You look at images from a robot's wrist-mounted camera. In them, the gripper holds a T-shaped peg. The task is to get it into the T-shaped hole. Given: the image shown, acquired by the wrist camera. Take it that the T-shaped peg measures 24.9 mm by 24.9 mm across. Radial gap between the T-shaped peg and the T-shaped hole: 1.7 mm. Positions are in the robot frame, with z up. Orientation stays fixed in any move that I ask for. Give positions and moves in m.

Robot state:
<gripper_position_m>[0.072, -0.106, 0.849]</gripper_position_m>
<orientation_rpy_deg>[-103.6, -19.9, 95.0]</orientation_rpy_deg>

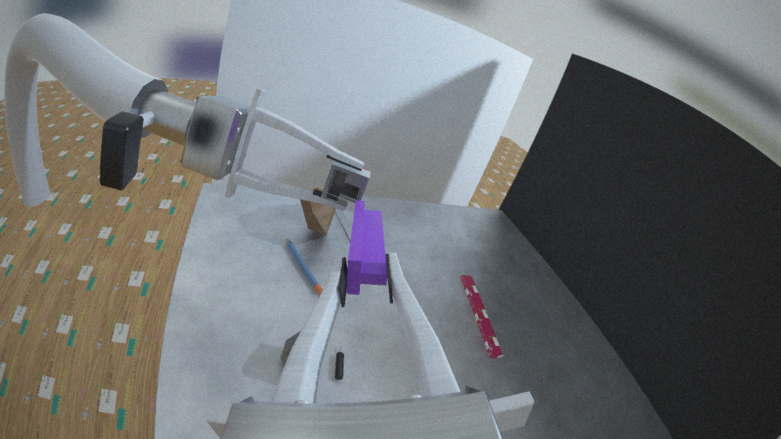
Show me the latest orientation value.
[-103.6, -19.9, 95.0]
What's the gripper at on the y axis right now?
-0.106 m
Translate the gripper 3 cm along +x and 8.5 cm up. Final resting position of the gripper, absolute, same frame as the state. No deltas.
[0.102, -0.106, 0.934]
